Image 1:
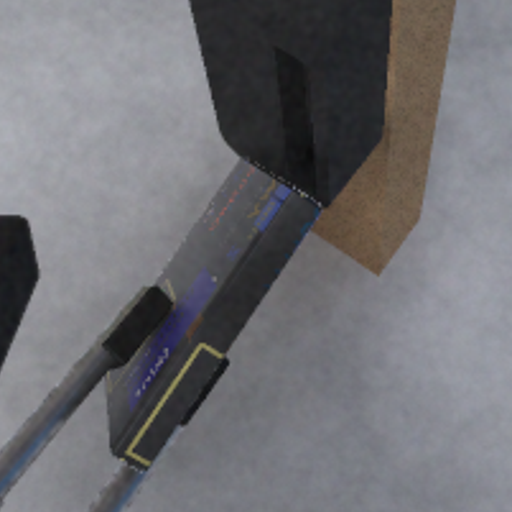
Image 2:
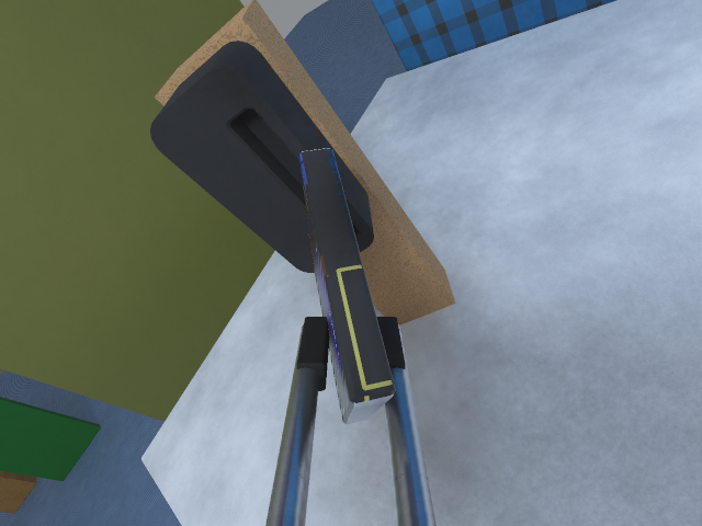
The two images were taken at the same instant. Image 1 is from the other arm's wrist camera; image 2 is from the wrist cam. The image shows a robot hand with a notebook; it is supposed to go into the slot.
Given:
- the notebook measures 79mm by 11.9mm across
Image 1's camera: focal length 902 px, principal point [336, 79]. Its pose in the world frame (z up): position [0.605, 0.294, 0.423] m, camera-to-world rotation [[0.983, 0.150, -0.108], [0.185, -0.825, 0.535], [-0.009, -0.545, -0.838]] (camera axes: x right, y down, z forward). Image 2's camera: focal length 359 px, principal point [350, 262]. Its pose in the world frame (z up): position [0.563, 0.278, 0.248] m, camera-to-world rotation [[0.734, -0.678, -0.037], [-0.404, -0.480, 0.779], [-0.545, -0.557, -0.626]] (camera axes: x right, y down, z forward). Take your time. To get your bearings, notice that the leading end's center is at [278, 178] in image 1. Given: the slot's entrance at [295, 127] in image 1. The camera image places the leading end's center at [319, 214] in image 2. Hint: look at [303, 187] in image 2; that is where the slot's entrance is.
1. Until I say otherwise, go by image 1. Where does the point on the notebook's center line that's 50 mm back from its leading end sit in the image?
[185, 313]
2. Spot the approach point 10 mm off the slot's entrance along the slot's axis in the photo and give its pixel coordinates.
[275, 150]
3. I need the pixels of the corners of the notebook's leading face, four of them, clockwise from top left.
[244, 156], [294, 186], [322, 206], [266, 171]
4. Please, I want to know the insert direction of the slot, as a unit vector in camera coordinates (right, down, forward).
[0.58, -0.68, 0.44]
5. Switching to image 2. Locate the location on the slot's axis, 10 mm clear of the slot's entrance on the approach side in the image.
[302, 200]
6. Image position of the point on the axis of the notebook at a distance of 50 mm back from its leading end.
[342, 320]
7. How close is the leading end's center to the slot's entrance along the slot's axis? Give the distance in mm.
14 mm
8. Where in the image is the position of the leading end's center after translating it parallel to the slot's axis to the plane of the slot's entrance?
[319, 195]
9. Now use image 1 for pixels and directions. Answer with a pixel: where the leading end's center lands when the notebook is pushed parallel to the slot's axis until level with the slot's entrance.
[305, 146]
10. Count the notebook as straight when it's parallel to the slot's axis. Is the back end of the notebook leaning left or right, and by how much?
Right, 6°
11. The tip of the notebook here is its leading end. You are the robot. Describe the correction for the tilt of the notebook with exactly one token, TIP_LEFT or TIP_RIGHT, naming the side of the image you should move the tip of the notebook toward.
TIP_RIGHT
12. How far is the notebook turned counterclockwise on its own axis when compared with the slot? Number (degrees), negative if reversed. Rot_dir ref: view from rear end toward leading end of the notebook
-33
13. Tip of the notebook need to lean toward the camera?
No
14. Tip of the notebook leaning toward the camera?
Yes
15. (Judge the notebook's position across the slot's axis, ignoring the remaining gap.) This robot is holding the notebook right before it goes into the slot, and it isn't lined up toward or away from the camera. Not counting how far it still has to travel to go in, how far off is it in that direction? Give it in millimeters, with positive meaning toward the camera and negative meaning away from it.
-6 mm
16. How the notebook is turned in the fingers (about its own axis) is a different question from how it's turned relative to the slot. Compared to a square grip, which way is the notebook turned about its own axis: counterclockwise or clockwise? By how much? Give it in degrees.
clockwise, 2°
